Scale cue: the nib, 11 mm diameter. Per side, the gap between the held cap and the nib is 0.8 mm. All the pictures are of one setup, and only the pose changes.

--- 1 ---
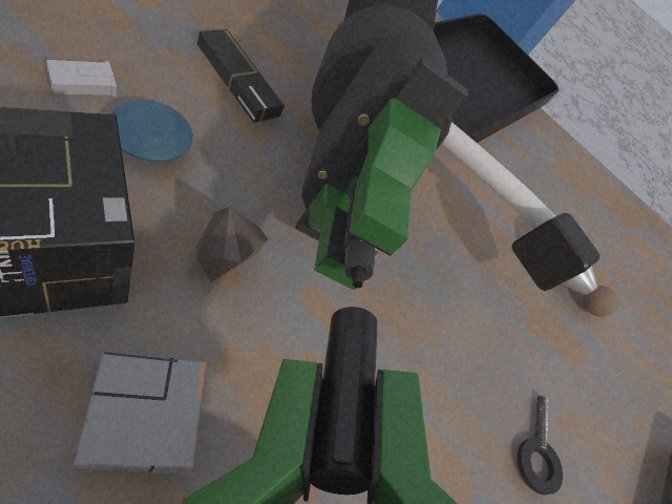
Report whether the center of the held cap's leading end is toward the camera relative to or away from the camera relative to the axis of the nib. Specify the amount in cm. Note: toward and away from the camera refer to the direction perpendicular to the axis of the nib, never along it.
0.00 cm
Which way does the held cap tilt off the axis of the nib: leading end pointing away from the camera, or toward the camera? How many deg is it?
0.0°
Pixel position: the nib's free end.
(357, 284)
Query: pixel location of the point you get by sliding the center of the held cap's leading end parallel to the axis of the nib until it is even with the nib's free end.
(357, 284)
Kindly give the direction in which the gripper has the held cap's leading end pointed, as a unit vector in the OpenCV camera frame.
[0.10, -0.67, 0.74]

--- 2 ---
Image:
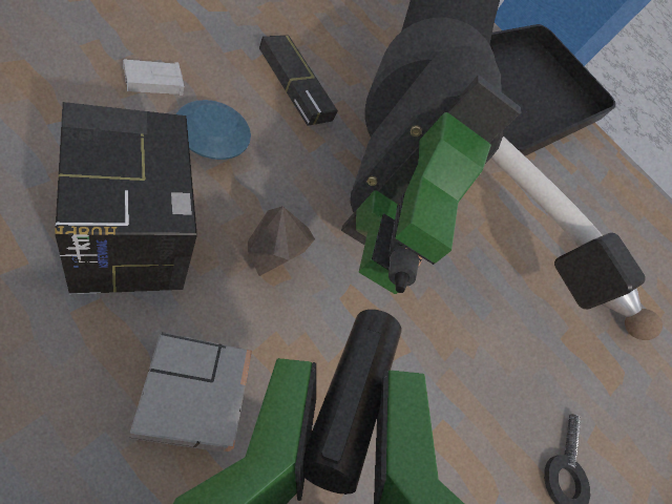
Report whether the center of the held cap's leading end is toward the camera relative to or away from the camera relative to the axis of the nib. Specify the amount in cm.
toward, 0.69 cm
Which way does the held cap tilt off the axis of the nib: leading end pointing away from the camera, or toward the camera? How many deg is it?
toward, 0.3°
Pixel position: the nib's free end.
(400, 289)
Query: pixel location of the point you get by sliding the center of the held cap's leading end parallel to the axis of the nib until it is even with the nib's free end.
(387, 273)
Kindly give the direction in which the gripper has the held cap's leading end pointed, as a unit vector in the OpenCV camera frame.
[0.32, -0.64, 0.70]

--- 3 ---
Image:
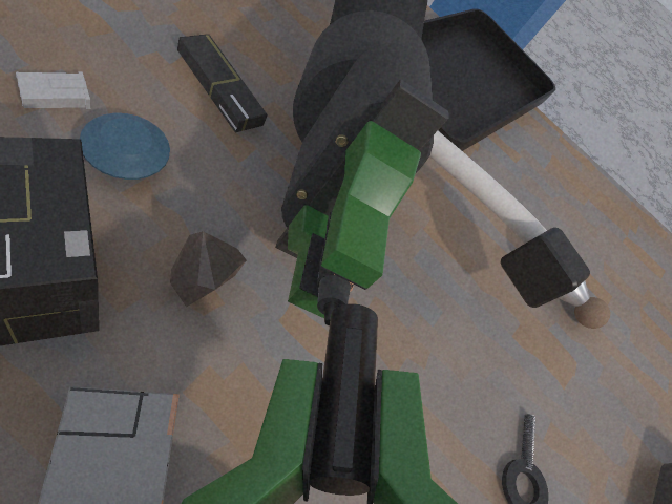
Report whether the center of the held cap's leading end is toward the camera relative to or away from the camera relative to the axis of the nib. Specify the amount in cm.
toward, 0.74 cm
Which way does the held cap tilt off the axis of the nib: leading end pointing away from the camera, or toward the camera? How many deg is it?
toward, 4.1°
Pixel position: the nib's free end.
(329, 322)
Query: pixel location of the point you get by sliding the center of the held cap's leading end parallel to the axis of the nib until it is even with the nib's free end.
(354, 311)
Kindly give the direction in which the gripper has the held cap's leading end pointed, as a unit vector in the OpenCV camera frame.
[0.10, -0.74, 0.66]

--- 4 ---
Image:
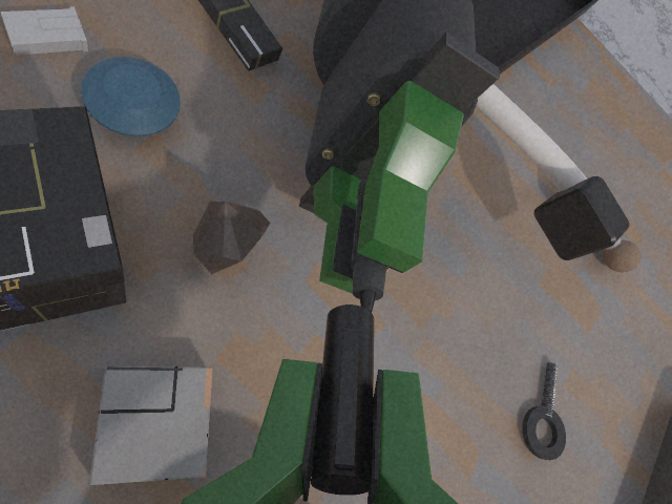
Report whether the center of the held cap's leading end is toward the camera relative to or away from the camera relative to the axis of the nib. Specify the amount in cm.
away, 0.01 cm
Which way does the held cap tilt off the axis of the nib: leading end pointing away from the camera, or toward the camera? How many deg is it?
away, 9.4°
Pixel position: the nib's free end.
(366, 311)
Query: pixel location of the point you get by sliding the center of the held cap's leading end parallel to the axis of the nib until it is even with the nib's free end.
(351, 310)
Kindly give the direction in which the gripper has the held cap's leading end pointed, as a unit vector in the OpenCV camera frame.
[0.07, -0.72, 0.69]

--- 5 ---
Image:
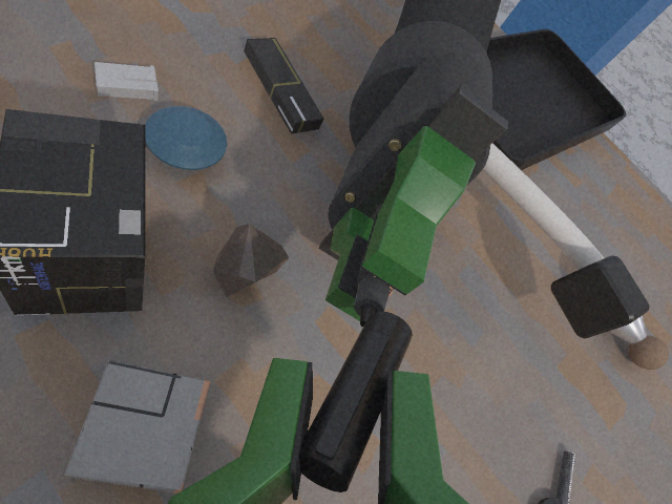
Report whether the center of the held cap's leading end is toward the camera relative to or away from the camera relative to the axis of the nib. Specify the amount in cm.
toward, 0.31 cm
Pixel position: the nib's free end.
(365, 324)
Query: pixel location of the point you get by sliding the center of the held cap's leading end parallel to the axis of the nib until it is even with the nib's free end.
(390, 324)
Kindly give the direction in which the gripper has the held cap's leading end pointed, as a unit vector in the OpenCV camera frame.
[0.42, -0.61, 0.67]

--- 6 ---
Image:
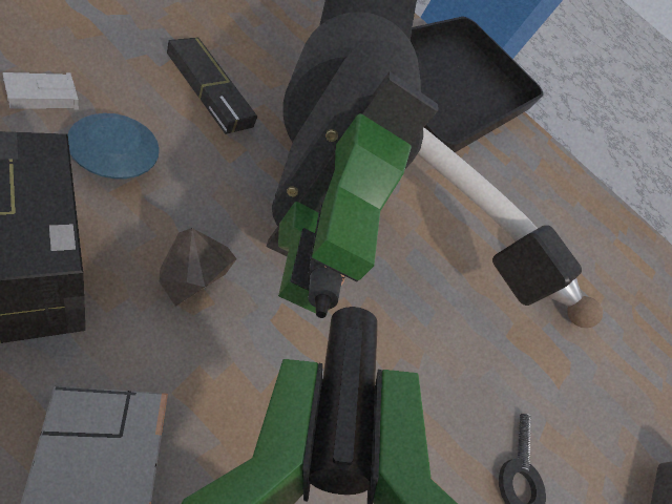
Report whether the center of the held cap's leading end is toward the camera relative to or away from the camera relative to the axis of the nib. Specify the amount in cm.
toward, 0.15 cm
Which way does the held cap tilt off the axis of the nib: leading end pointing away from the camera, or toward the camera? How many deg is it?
0.0°
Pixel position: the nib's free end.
(321, 314)
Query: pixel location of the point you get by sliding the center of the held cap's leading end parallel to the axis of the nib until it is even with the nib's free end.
(354, 315)
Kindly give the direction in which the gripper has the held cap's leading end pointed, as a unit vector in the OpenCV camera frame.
[0.10, -0.67, 0.74]

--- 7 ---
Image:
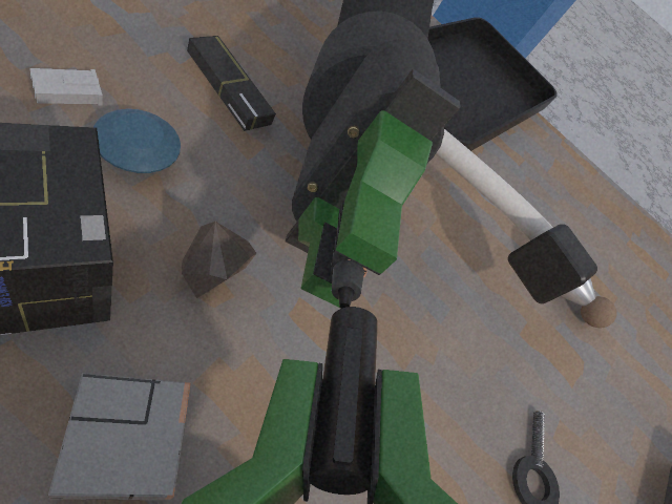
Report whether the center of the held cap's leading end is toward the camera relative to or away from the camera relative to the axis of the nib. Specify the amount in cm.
toward, 0.11 cm
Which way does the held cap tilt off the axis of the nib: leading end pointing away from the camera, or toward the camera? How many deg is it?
0.0°
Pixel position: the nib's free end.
(344, 306)
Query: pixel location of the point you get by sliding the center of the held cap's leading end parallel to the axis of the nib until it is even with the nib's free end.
(355, 305)
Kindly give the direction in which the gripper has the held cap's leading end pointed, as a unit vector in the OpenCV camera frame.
[0.10, -0.67, 0.74]

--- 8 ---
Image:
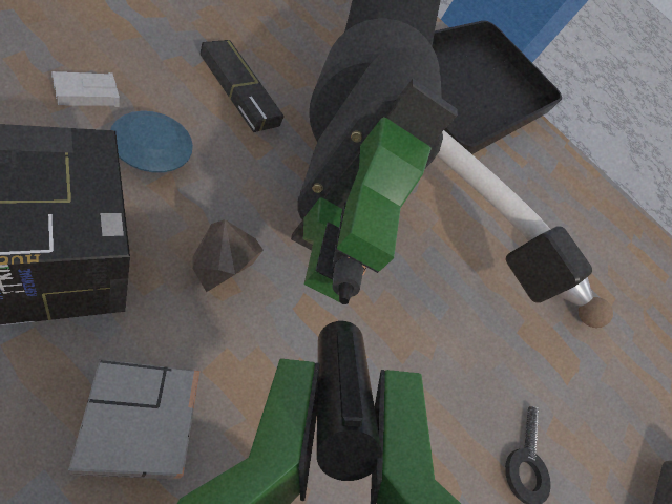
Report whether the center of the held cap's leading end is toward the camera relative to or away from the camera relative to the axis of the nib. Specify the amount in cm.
away, 0.02 cm
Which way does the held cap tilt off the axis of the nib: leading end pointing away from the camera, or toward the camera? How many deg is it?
away, 22.5°
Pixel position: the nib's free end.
(344, 301)
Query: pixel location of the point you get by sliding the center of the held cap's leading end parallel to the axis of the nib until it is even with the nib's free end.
(346, 302)
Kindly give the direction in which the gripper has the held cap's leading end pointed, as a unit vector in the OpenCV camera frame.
[-0.03, -0.36, 0.93]
